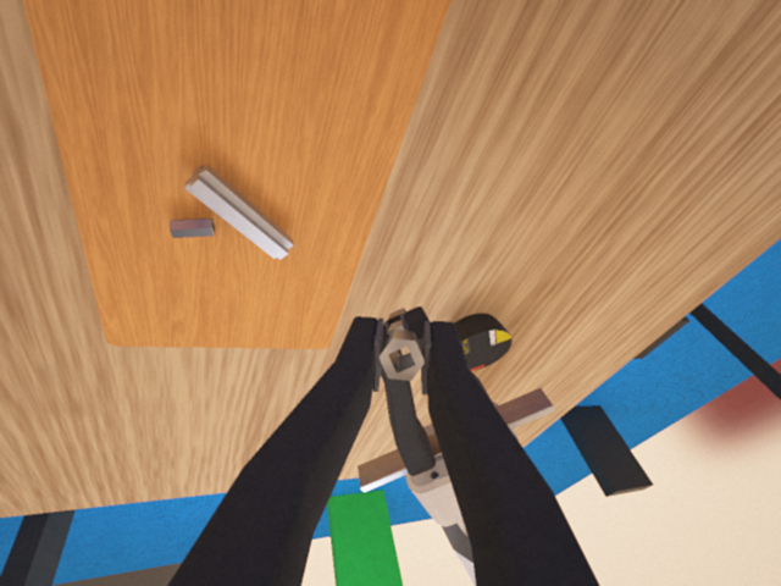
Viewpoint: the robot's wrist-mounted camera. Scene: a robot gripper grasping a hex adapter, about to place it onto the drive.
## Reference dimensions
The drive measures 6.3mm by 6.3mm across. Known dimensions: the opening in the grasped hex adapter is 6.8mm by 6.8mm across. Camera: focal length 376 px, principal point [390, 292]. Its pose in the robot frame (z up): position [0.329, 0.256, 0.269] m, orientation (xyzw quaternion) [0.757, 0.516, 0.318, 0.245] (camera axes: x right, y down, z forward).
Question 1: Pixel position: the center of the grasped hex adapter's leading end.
[402, 346]
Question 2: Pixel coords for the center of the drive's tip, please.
[398, 335]
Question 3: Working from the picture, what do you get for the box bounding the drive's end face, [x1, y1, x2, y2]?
[387, 325, 408, 345]
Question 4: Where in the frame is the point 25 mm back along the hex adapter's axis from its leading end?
[401, 357]
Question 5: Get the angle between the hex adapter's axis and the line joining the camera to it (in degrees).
9°
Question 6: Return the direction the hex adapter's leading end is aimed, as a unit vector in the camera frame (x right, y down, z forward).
[0.04, -0.01, 1.00]
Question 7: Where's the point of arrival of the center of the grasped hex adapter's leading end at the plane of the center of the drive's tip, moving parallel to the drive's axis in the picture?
[402, 345]
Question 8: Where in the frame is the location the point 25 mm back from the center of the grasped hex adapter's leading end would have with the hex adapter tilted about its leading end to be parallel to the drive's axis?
[402, 358]
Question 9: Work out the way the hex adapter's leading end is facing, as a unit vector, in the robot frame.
[0.74, 0.00, -0.67]
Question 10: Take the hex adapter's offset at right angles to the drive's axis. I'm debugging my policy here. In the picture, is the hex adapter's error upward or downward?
Downward
